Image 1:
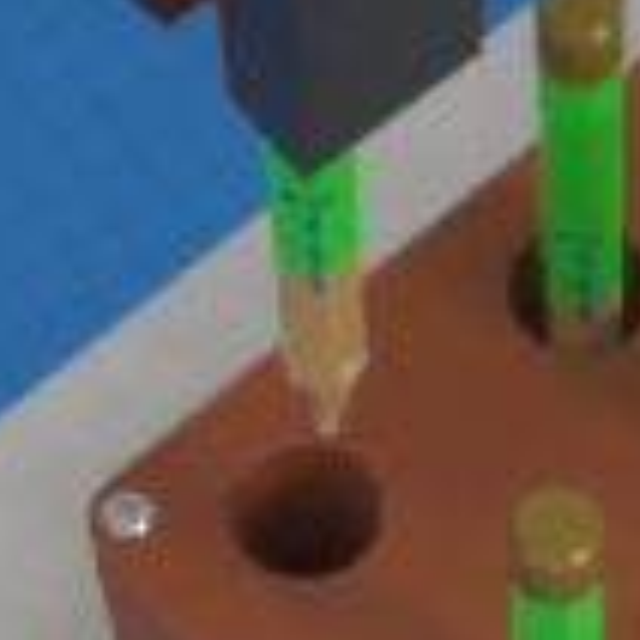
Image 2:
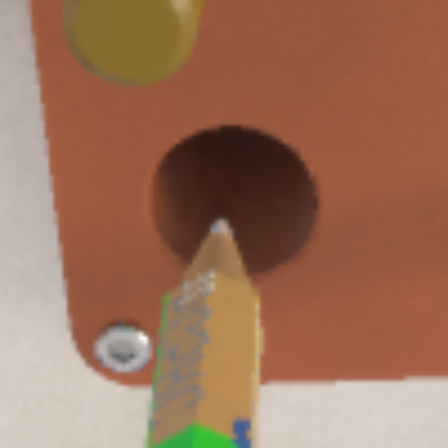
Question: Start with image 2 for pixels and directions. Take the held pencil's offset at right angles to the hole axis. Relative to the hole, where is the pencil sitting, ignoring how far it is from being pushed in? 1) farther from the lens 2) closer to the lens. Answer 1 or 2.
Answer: 2
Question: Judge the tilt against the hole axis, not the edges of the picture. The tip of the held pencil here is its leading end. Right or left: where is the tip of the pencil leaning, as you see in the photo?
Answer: left
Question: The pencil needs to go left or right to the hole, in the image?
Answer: Right
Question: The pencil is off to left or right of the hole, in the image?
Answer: Left
